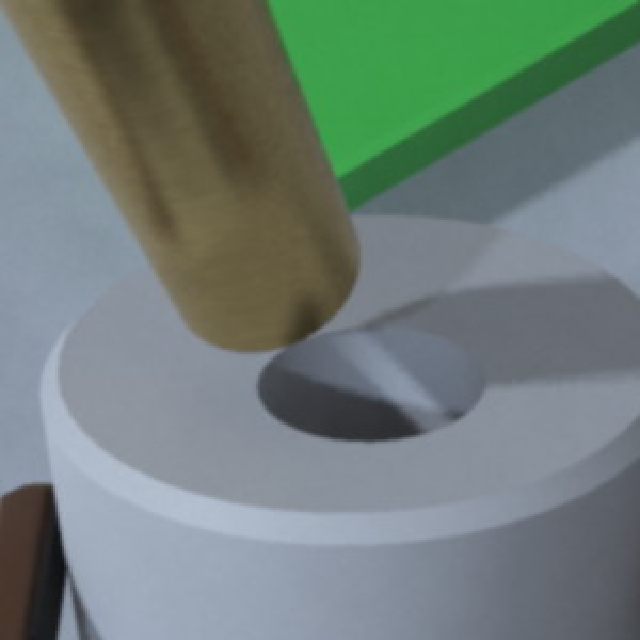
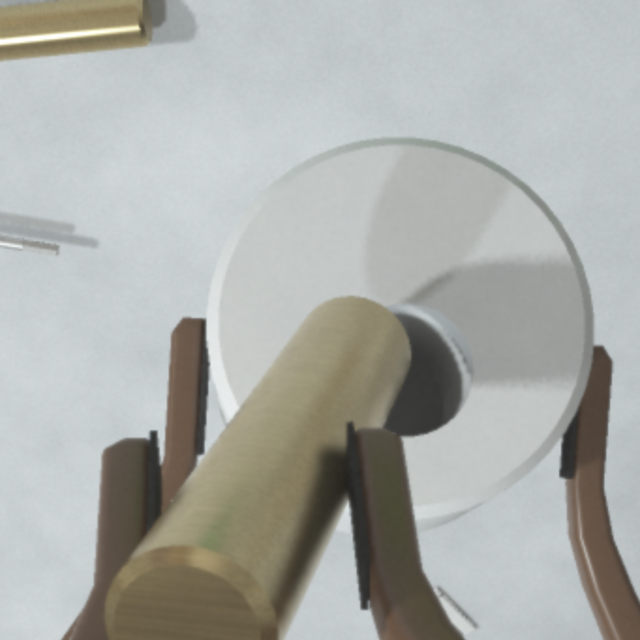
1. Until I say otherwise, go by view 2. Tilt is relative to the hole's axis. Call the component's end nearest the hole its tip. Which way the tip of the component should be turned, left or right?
It should be turned to the left.
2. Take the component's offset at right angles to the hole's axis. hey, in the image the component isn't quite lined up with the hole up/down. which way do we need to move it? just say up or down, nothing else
down
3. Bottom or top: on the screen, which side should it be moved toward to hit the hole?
bottom
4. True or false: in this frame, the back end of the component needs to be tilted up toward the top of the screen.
True
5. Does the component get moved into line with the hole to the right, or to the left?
right
